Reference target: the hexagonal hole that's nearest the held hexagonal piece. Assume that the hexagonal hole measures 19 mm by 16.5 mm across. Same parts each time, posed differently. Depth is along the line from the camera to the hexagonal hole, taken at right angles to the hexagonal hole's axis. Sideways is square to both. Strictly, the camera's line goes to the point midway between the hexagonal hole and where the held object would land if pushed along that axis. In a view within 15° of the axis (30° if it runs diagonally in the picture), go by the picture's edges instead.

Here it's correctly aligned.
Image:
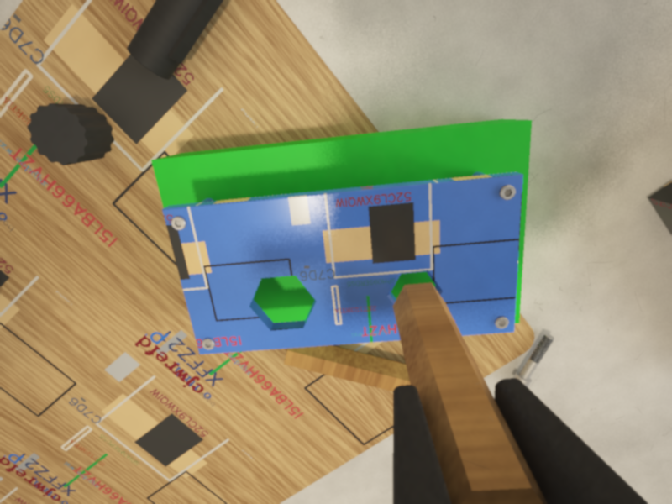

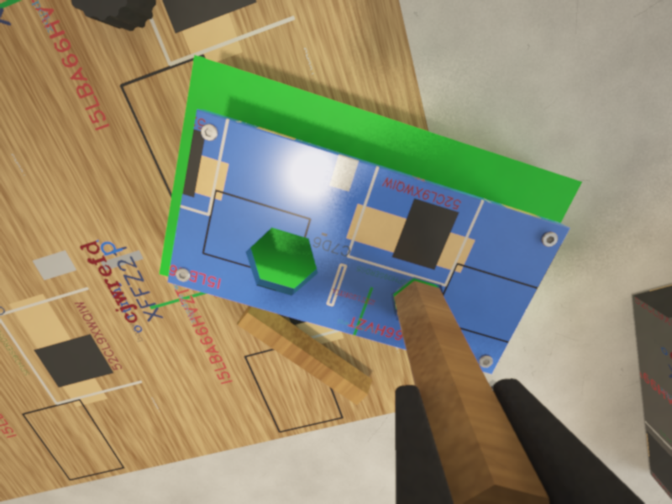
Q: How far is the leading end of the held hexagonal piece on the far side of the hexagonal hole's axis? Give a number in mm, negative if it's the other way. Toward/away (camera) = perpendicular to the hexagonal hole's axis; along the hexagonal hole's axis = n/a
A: +0.1
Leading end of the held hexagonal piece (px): (418, 304)

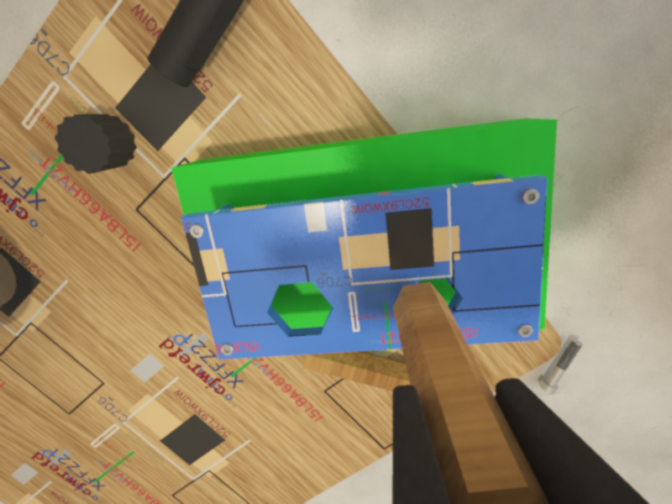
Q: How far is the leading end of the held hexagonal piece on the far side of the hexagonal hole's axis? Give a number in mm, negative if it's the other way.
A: -3.0
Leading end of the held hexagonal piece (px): (418, 304)

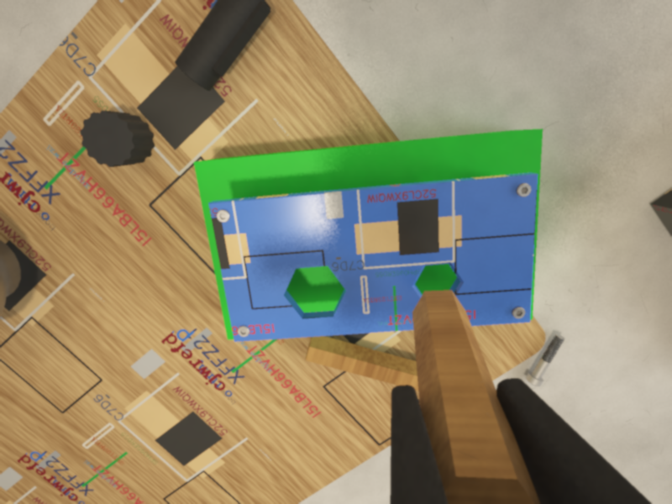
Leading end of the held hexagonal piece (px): (438, 311)

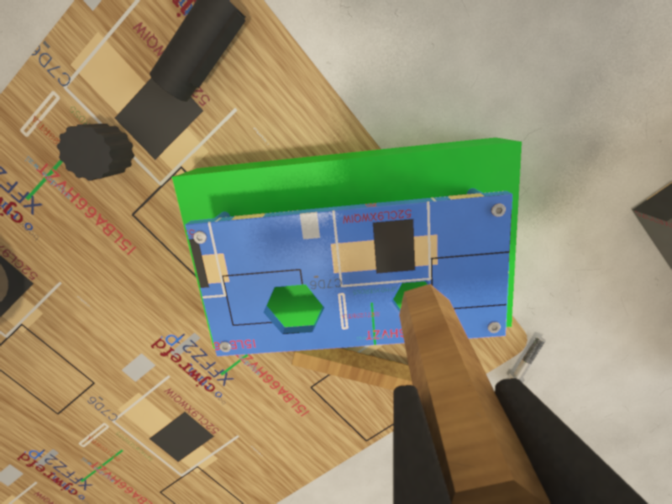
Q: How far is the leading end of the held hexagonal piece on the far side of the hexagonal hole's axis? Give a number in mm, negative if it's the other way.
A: -7.4
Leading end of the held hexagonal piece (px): (423, 307)

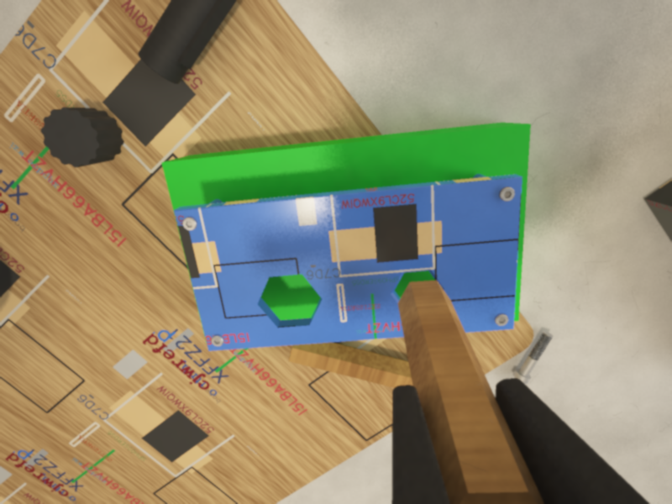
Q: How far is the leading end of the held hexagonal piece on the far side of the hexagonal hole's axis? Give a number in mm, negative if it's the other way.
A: -2.5
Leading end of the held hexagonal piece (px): (423, 301)

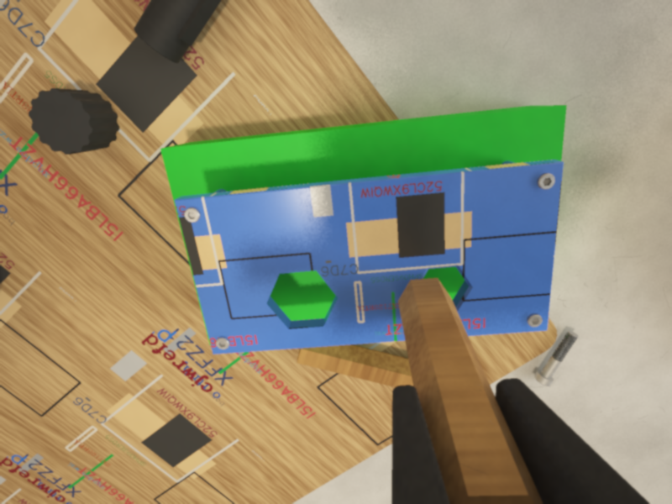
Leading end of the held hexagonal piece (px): (424, 299)

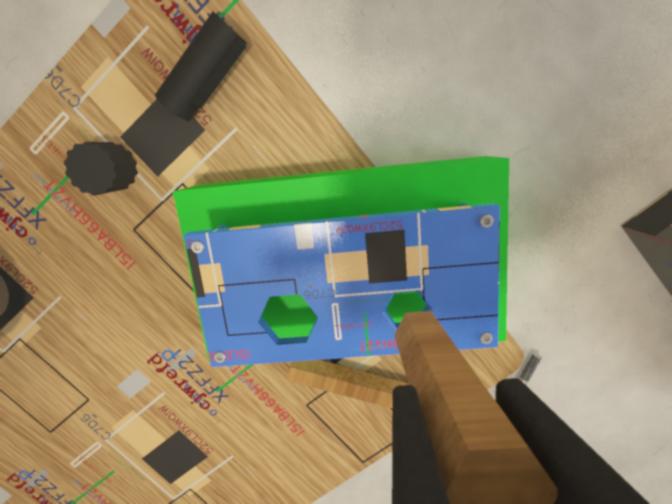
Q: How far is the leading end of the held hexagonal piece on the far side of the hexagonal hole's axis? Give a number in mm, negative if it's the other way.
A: -0.9
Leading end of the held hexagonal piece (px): (419, 333)
